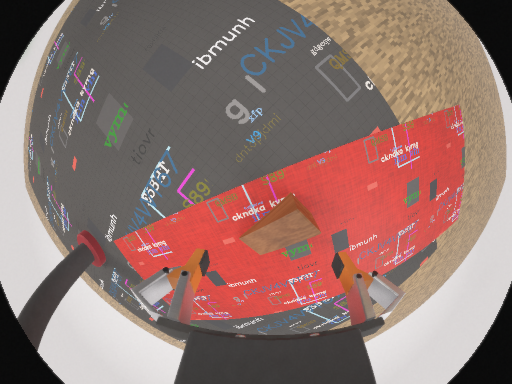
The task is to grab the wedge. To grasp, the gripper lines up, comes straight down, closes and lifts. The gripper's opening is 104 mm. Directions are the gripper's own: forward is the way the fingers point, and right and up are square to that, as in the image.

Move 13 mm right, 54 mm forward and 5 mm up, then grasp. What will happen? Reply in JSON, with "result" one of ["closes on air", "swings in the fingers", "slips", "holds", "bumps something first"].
{"result": "holds"}
